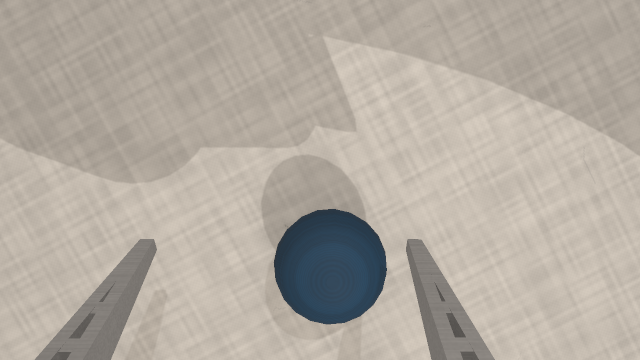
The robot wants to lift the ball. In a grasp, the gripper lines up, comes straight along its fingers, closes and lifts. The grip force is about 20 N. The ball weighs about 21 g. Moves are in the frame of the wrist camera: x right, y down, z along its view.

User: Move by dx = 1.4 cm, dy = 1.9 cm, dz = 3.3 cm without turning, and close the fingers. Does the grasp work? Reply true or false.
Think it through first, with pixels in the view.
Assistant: Open fingertips: (231, 280) and (425, 280)
Their height above the table: 1.9 cm
Way in: clear.
The fingers overlap it by 1.8 cm from their tips.
Width at the pads: 3.8 cm
Once gripped, the pads press on it about 15° from head-on.
Weight: about 21 g
Center of mass: (330, 264)
The pads can hold that.
Answer: true

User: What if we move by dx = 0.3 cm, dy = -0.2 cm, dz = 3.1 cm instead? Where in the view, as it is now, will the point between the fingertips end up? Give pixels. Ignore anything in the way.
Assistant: (297, 224)
